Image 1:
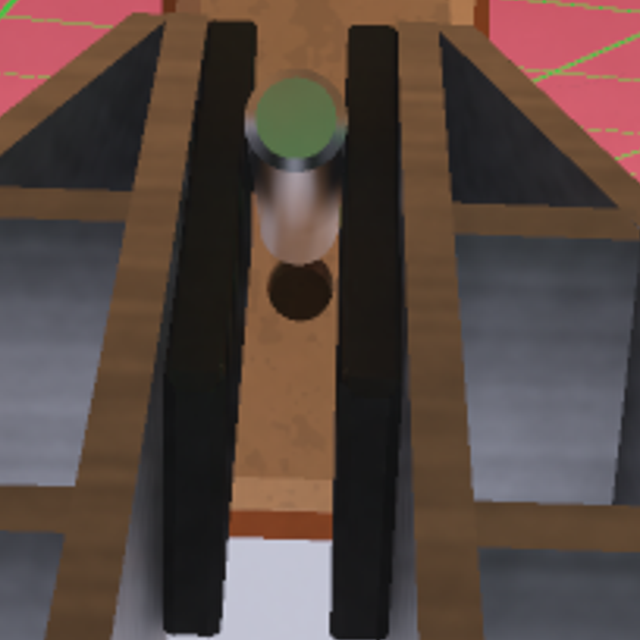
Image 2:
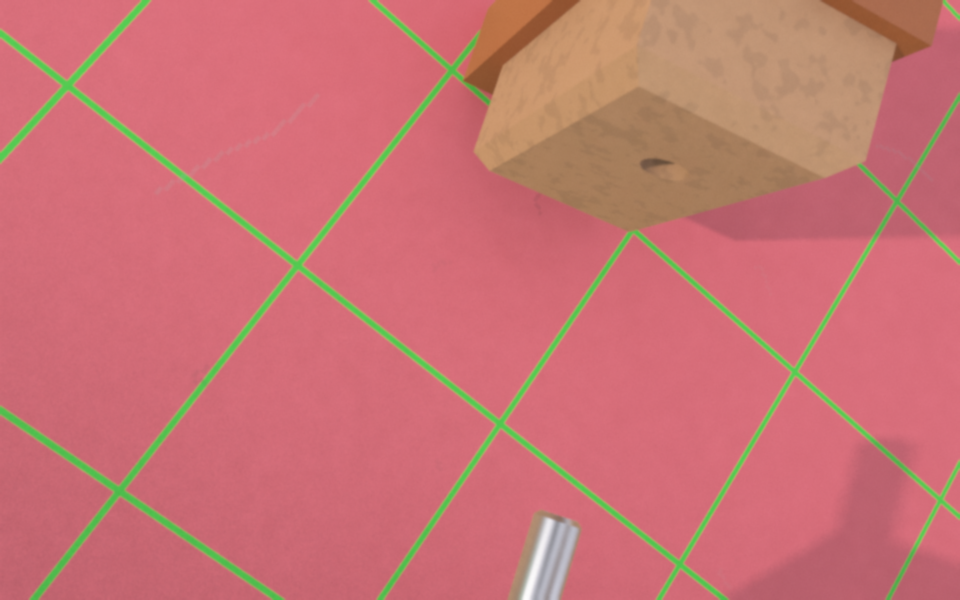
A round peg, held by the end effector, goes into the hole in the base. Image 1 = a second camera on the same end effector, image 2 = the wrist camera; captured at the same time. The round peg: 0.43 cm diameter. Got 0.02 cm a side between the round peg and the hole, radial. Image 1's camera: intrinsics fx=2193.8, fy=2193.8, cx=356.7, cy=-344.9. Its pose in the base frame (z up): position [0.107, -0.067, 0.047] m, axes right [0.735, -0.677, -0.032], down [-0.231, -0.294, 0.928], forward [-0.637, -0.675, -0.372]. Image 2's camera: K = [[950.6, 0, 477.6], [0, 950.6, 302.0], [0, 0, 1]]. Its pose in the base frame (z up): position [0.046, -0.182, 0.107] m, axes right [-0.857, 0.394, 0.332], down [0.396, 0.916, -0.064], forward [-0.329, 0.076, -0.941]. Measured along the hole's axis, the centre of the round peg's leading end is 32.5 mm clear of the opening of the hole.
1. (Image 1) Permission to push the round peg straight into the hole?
Yes. It's lined up and straight, so guide it straight in.
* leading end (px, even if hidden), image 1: (298, 225)
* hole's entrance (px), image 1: (300, 286)
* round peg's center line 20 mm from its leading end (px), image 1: (297, 170)
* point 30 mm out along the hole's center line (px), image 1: (299, 230)
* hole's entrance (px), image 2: (664, 169)
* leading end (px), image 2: (559, 515)
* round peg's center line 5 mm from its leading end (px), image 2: (542, 573)
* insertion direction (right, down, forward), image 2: [0.31, -0.93, 0.17]
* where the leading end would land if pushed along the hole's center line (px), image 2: (664, 169)
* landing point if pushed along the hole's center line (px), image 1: (300, 287)
